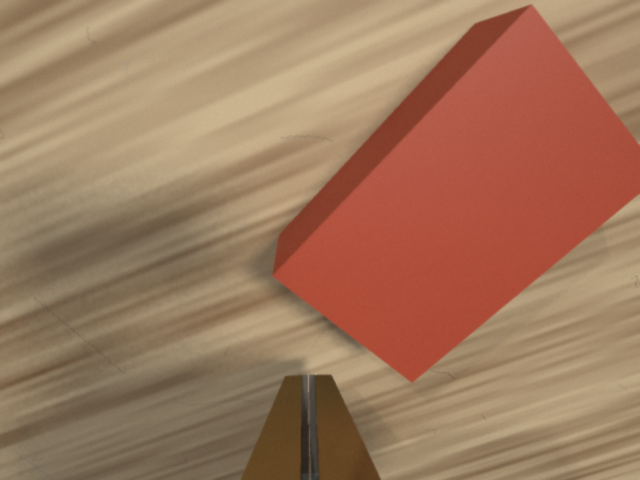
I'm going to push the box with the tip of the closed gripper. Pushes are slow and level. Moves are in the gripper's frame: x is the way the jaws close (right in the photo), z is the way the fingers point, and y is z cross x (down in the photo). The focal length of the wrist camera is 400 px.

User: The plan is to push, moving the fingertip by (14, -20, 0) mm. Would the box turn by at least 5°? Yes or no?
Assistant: No
